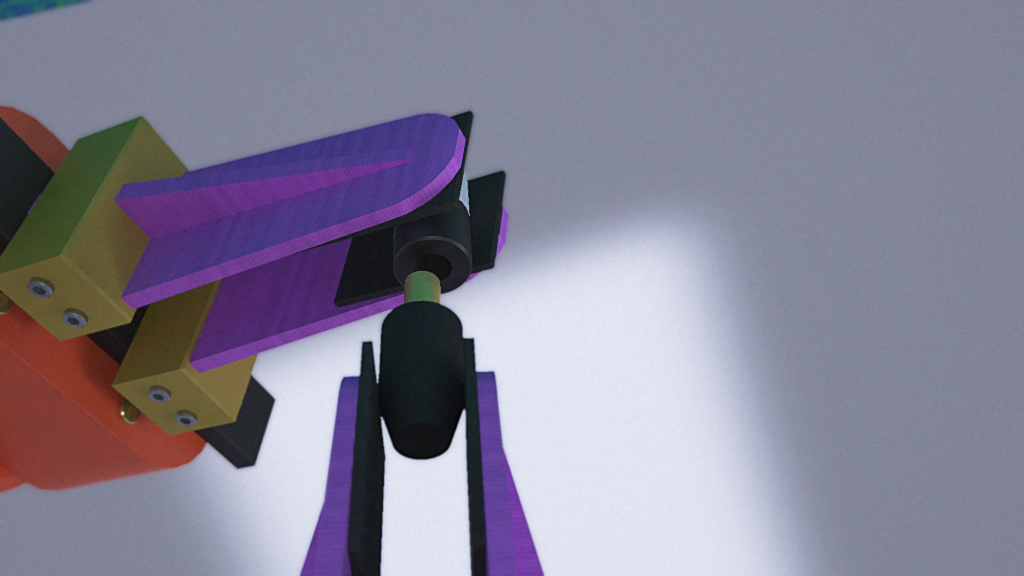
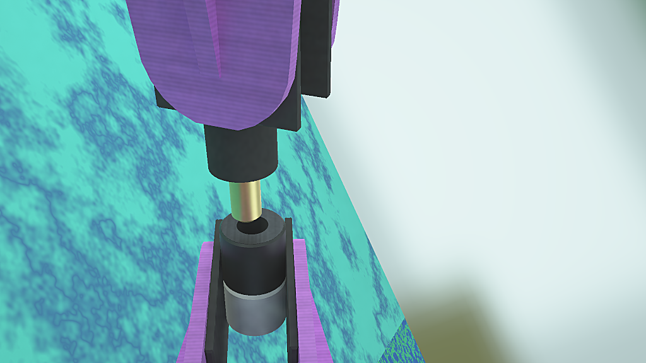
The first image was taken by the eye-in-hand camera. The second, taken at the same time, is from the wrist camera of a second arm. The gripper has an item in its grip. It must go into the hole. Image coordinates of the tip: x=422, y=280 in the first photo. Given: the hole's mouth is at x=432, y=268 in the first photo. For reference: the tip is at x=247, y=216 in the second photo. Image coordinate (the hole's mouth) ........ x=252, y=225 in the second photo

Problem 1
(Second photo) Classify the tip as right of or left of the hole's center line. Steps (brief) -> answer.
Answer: Tip at x=247, y=216, hole at x=252, y=225
Gap along the axis ≈ 3.1 mm
Pushed straight in, it lands at x=247, y=229
Its miss has a component of 5.0 px left
Scale that way ≈ 5.39 px/mm
Offset = 5.0 / 5.39 = 0.9 mm
So: Left
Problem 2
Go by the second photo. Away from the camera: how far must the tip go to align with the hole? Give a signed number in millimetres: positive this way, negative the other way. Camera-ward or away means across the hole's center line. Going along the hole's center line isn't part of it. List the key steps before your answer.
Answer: The second photo: tip at x=247, y=216, hole at x=252, y=225
The first photo: tip at x=422, y=280, hole at x=432, y=268
Let g be the gap along the axis, d the offset away from the second photo's camera, and s the offset to the right in the second photo
s ≈ -0.9 mm
In the second photo it looks 1.7 mm out along the axis: 0.81 g + 0.59 d = 1.7
In the first photo it looks -1.7 mm across the axis (right is positive): 0.87 d + 0.49 s = -1.7
Solving: g = 3.2 mm, d = -1.4 mm
So: 1.4
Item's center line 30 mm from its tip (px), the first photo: x=421, y=433
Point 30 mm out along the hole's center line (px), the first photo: x=435, y=417
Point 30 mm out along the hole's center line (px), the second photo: x=245, y=74
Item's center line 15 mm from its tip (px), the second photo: x=241, y=144
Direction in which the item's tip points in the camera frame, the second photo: [-0.01, 0.85, 0.53]
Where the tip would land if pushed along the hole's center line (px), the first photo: x=422, y=267
